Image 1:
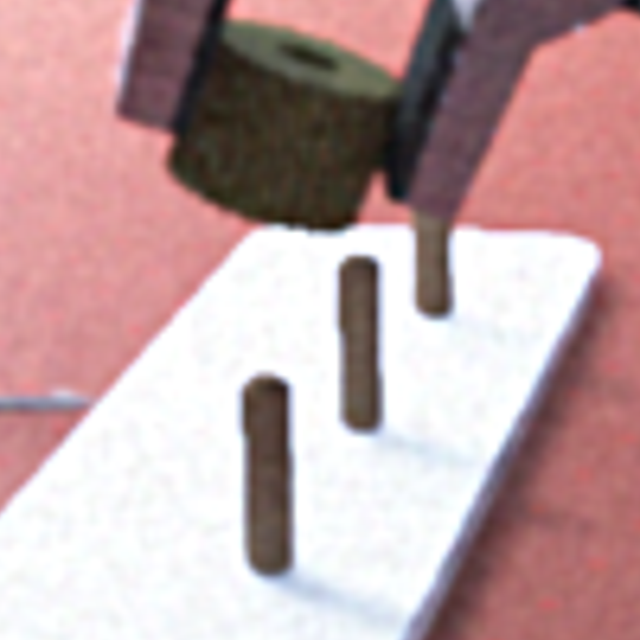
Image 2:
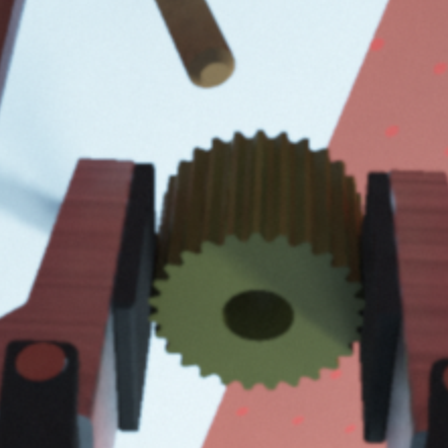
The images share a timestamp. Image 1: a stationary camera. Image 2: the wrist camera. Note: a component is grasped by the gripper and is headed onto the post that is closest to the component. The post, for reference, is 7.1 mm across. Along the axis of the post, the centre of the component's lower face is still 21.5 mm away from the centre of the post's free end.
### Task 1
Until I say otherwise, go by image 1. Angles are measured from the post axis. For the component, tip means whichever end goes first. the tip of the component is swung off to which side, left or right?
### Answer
left
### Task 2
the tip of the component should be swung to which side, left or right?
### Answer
right
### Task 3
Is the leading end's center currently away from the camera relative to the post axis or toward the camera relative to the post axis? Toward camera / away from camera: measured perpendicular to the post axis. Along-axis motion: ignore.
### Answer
Away
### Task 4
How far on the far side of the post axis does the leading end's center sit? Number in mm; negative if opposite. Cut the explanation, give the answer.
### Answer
4.9
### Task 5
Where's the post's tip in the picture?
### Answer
(265, 374)
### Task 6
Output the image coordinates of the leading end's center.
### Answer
(260, 195)
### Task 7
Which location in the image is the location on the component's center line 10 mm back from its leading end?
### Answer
(285, 121)
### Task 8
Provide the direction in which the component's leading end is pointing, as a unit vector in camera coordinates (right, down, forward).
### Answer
[-0.32, 0.89, 0.31]
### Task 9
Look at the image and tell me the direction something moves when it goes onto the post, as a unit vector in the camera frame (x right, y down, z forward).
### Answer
[0.01, 0.96, 0.30]
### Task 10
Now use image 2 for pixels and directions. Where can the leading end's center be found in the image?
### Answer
(261, 207)
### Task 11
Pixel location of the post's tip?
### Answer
(214, 75)
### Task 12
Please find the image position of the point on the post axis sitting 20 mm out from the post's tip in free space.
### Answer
(259, 171)
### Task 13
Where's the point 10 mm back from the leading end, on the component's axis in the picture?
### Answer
(259, 263)
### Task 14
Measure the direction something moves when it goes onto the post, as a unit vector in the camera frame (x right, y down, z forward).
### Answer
[-0.29, -0.58, 0.76]
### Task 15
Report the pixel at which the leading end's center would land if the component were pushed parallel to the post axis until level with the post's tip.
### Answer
(214, 102)
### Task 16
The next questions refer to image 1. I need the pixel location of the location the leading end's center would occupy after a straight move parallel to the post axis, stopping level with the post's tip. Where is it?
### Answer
(264, 361)
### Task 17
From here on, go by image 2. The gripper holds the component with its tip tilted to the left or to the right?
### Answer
The tip is tilted to the right.
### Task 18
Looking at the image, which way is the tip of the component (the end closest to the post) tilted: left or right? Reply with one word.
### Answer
right
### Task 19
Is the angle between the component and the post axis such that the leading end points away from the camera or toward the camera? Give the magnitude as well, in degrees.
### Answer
Away, 10°
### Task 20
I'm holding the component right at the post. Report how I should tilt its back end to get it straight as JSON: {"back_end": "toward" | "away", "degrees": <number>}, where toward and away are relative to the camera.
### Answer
{"back_end": "away", "degrees": 10}
